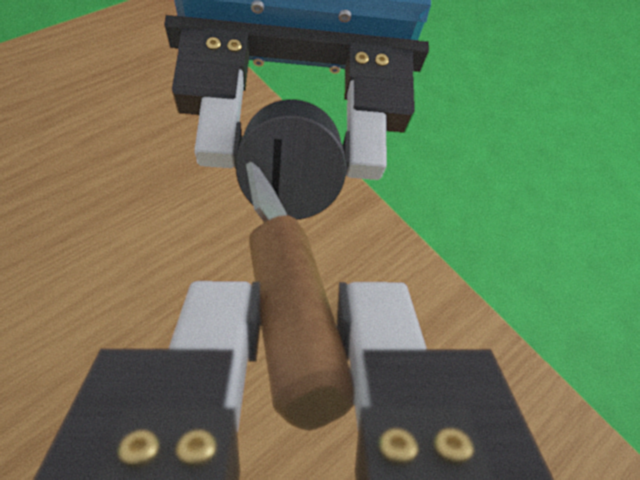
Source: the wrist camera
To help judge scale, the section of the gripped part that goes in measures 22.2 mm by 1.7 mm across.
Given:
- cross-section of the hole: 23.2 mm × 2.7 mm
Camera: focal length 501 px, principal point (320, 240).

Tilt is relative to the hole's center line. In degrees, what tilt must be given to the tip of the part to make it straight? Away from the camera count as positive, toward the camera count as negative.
+4°

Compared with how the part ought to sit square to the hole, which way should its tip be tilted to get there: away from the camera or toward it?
Away from the camera

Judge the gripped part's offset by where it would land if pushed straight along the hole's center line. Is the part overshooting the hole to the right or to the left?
left

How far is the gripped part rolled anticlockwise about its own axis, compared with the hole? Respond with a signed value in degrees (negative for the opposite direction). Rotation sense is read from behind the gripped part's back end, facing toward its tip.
34

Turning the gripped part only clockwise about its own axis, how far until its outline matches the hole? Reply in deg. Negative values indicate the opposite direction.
34

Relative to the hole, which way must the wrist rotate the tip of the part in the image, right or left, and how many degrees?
Right, 10 degrees

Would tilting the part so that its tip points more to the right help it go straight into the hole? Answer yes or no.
yes

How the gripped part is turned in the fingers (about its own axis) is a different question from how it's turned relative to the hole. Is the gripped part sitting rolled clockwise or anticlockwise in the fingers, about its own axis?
Anticlockwise
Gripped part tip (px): (264, 178)
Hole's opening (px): (276, 170)
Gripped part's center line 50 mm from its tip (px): (285, 267)
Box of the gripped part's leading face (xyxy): [256, 168, 271, 188]
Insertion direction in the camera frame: [-0.04, -0.48, 0.87]
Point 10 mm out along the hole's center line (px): (275, 181)
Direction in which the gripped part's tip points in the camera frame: [-0.20, -0.55, 0.81]
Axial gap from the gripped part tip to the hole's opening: 7.9 mm
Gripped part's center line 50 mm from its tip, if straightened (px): (252, 254)
